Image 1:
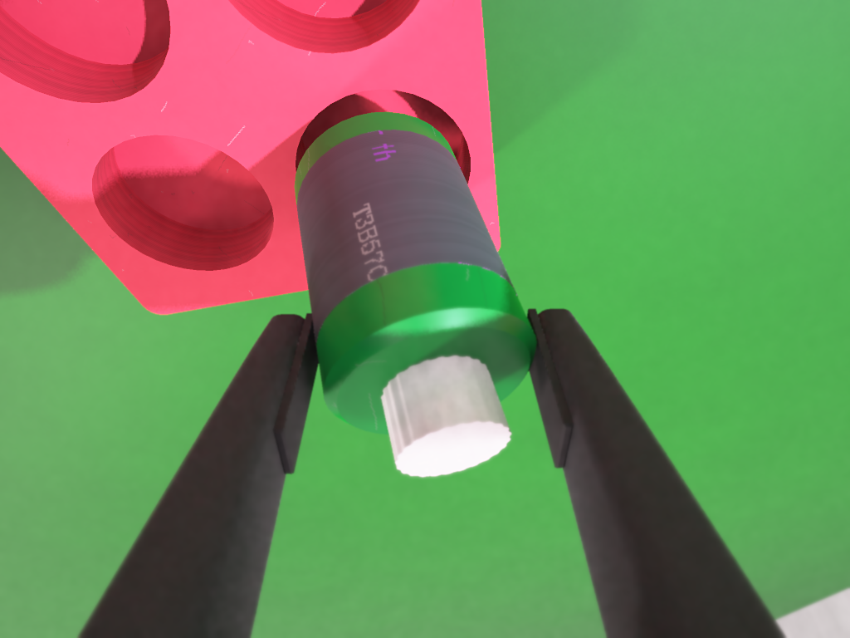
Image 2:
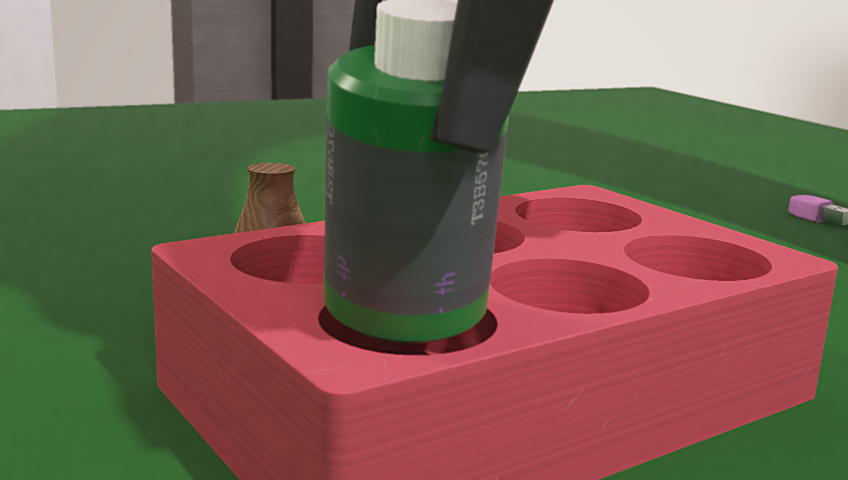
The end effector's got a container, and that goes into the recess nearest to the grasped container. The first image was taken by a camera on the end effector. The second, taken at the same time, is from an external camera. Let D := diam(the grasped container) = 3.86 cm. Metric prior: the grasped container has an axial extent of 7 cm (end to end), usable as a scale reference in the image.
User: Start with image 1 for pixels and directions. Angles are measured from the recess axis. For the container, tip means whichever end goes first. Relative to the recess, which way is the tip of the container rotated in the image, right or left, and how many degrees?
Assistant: Left, 9 degrees
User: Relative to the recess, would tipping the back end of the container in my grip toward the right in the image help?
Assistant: No
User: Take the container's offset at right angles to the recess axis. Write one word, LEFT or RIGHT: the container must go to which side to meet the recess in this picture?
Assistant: RIGHT
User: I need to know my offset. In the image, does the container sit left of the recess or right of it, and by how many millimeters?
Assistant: Left of it, 2.0 mm
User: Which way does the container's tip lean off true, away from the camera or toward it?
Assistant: Toward
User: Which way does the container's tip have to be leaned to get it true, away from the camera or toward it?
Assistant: Away
